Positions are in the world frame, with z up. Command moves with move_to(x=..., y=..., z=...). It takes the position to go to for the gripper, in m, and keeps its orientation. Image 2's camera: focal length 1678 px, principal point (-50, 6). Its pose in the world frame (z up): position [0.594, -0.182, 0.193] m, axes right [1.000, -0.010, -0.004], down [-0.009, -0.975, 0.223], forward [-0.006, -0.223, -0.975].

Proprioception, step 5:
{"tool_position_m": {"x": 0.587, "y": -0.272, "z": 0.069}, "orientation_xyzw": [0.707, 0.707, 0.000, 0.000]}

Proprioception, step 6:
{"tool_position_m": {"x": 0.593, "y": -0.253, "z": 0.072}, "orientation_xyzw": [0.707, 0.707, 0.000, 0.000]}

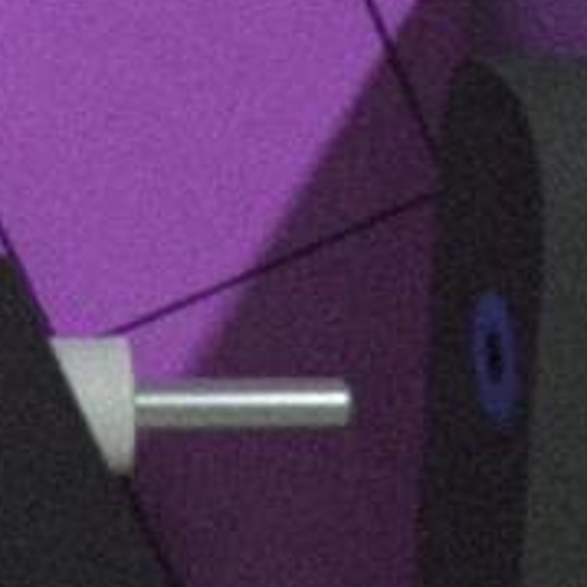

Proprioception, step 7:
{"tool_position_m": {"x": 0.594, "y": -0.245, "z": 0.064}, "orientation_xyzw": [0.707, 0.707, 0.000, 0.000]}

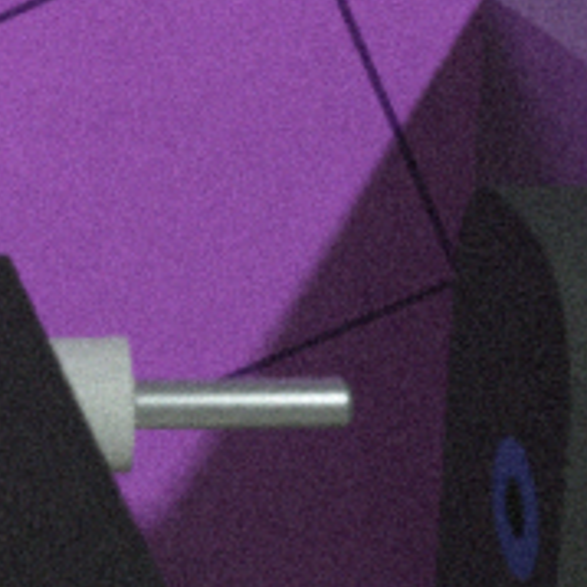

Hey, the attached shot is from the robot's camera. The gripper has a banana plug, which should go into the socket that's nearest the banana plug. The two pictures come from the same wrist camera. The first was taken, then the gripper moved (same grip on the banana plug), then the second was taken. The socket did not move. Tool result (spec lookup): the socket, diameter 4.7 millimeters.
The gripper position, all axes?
{"x": 0.594, "y": -0.245, "z": 0.064}
